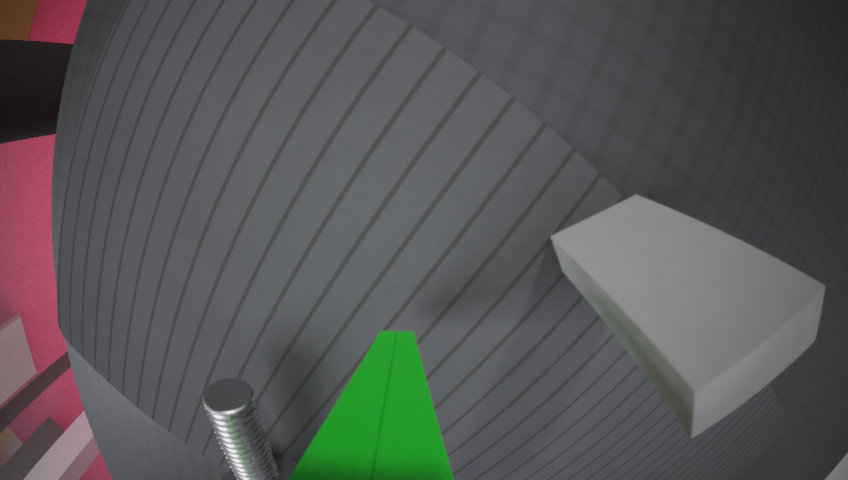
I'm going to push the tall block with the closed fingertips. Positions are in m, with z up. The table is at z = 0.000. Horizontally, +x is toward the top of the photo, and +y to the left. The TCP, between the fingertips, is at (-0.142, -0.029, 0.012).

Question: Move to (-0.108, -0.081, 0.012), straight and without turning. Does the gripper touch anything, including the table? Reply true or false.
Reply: true

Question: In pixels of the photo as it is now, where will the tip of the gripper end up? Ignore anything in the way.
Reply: (575, 238)
